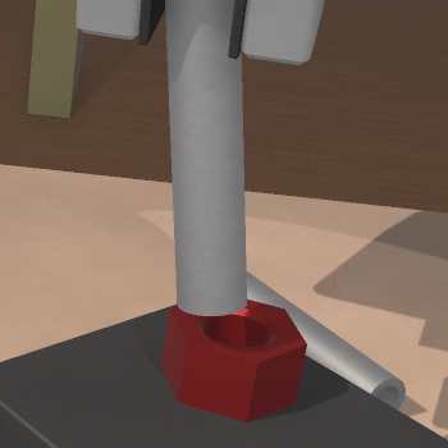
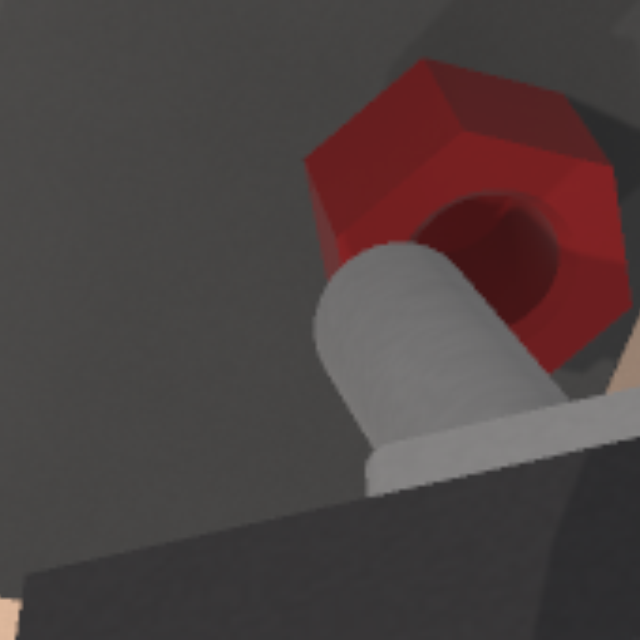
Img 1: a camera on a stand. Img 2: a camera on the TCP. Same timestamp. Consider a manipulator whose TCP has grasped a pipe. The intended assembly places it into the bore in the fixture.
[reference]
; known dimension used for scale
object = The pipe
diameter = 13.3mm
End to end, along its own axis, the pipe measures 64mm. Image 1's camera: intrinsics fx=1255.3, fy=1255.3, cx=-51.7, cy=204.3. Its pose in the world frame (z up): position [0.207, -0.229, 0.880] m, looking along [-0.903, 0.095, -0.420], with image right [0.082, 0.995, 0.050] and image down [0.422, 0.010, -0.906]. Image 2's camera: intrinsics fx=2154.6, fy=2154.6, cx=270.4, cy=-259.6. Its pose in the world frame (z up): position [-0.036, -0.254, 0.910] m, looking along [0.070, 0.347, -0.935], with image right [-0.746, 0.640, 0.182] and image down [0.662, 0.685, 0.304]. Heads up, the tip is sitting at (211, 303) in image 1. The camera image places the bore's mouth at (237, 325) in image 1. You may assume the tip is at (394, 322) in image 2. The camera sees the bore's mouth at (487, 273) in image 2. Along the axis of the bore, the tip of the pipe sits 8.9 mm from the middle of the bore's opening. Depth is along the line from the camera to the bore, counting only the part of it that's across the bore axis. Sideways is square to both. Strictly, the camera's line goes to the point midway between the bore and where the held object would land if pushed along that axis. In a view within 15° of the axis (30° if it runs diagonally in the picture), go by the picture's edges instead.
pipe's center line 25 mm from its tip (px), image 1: (208, 179)
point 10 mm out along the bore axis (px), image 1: (244, 282)
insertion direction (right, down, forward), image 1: [-0.05, 0.91, 0.42]
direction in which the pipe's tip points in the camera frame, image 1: [0.09, 0.95, 0.28]
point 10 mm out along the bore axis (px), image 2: (521, 339)
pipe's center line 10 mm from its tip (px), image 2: (429, 371)
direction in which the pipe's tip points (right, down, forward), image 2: [-0.21, -0.11, 0.97]
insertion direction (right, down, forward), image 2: [-0.18, -0.30, 0.94]
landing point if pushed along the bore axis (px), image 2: (370, 264)
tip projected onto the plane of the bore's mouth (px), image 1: (205, 342)

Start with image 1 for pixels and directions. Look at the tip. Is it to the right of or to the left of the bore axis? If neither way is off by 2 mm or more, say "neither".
left

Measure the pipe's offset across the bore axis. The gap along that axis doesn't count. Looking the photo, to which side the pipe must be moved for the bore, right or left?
Right

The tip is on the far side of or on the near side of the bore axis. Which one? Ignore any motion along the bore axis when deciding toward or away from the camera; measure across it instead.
near side

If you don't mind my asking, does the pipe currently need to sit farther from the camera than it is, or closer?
farther

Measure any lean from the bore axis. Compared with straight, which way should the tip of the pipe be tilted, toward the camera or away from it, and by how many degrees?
Away from the camera, 5.8°

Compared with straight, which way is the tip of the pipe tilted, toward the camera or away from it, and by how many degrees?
Toward the camera, 5.8°

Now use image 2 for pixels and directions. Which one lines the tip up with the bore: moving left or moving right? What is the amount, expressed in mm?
8.7 mm right

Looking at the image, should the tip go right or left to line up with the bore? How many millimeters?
8.7 mm right
